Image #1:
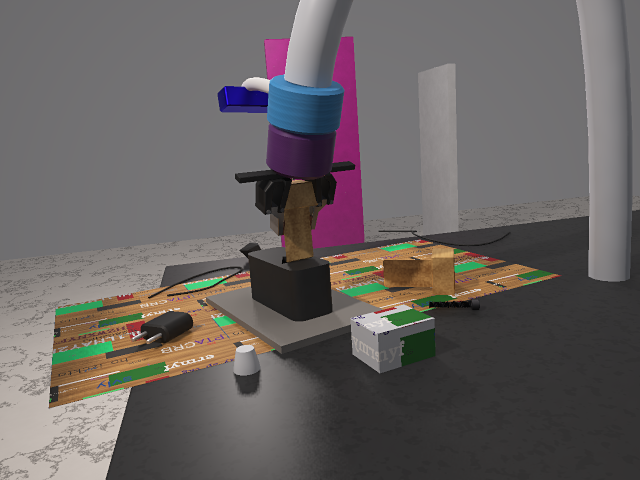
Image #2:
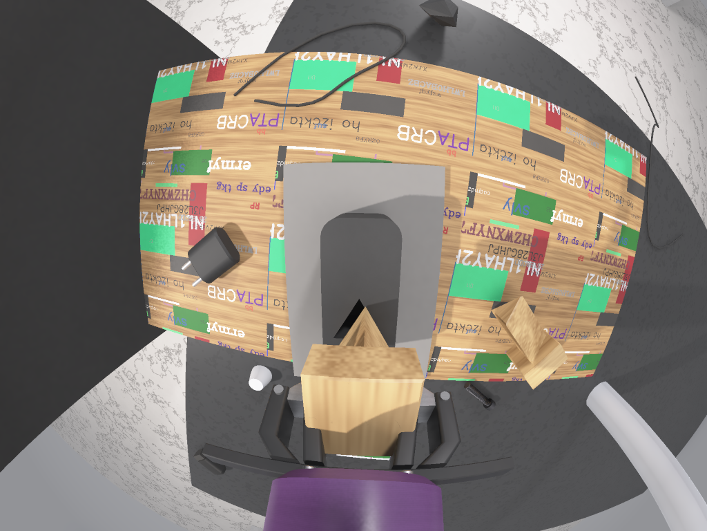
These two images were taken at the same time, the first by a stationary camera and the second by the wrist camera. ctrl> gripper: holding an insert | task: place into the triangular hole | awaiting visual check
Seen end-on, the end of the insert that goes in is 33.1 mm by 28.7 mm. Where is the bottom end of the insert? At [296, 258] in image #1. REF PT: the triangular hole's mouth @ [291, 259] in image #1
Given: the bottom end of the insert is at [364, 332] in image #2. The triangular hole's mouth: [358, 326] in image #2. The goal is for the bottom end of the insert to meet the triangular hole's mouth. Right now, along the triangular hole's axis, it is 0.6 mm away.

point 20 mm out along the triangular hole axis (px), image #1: [289, 241]
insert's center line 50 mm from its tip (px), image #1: [291, 213]
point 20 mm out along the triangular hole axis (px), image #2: [357, 341]
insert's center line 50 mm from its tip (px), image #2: [362, 377]
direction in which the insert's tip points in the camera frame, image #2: [0.05, -0.22, 0.98]
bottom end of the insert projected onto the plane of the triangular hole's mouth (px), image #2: [364, 332]
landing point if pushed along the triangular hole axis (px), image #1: [296, 259]
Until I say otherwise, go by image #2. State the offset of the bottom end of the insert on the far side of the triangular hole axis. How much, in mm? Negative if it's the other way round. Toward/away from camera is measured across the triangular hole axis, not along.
4.3
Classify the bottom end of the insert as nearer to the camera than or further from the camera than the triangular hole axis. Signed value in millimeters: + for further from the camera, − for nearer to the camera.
4.3
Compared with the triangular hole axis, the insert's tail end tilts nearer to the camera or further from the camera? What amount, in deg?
nearer, 1°
